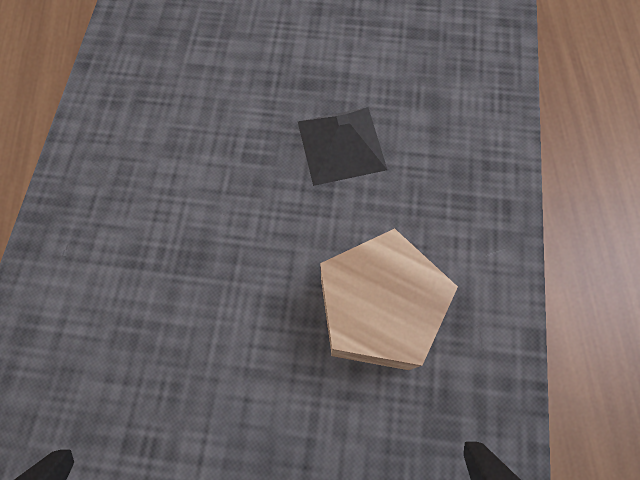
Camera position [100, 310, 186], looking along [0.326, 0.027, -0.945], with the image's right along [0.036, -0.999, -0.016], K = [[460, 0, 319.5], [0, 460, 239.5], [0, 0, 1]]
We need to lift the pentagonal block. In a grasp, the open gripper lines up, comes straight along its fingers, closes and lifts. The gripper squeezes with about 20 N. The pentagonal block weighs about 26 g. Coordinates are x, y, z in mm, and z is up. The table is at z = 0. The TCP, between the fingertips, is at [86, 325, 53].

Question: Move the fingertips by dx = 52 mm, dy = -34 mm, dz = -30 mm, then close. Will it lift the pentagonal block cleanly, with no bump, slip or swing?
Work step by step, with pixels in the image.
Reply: Open fingertips: [240, 292] and [527, 286]
Their height above the table: 24 mm
Way in: clear.
The fingers overlap it by 7 mm from their tips.
Width at the pads: 46 mm
Once gripped, the pads press on it head-on.
Weight: about 26 g
Center of mass: [381, 304]
The pads can hold that.
Answer: Yes
